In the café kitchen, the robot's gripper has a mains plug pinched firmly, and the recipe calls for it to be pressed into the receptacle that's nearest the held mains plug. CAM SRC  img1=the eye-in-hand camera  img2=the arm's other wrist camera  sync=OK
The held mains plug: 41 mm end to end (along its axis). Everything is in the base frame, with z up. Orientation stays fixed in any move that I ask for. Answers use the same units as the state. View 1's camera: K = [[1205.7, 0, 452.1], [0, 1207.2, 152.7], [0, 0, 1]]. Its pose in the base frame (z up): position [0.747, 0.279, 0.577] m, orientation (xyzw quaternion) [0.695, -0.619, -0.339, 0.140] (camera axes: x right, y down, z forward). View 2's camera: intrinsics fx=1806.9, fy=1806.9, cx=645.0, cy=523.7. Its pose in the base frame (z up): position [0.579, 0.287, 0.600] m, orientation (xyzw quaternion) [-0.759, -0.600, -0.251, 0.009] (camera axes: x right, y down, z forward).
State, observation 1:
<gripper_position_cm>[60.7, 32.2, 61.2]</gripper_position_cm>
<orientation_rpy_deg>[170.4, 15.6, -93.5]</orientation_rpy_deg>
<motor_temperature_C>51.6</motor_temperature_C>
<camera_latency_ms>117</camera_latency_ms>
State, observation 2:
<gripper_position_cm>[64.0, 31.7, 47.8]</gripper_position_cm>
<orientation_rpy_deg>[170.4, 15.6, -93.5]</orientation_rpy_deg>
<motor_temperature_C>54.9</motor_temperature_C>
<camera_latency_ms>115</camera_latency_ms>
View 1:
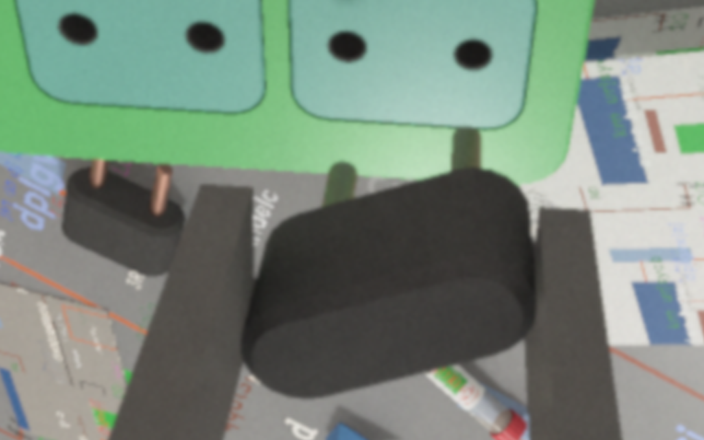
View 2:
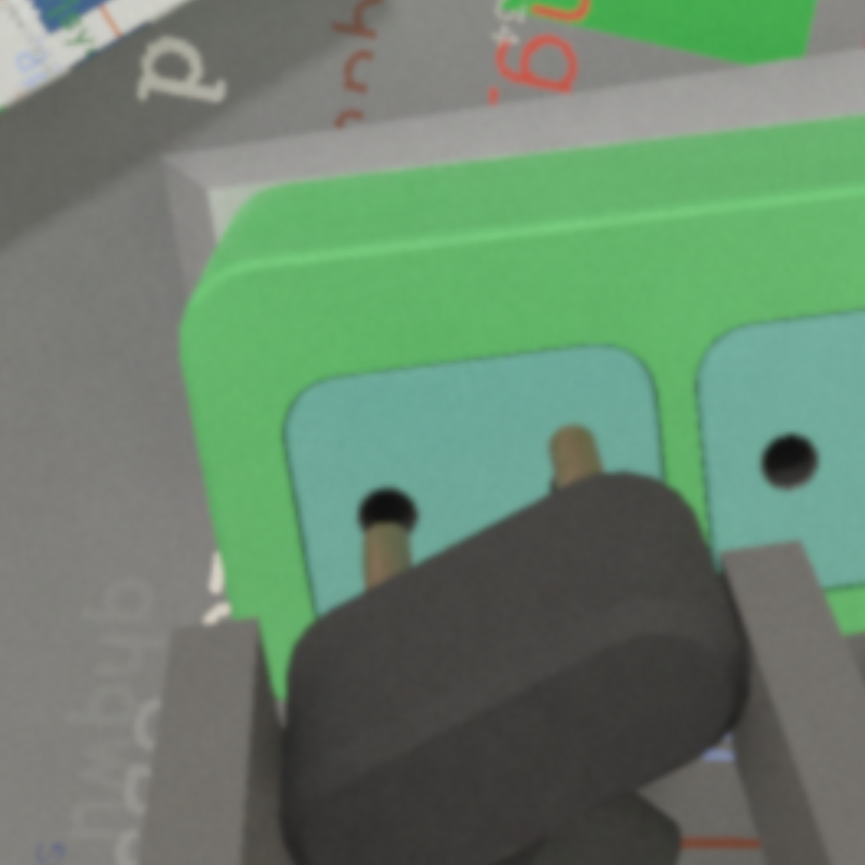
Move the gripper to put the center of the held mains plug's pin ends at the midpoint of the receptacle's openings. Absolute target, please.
[64.7, 32.1, 46.3]
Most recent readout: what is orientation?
[170.4, 15.6, -93.5]
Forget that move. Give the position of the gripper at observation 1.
[60.7, 32.2, 61.2]
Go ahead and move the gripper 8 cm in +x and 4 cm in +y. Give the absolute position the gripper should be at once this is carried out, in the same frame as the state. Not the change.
[72.0, 35.7, 47.8]
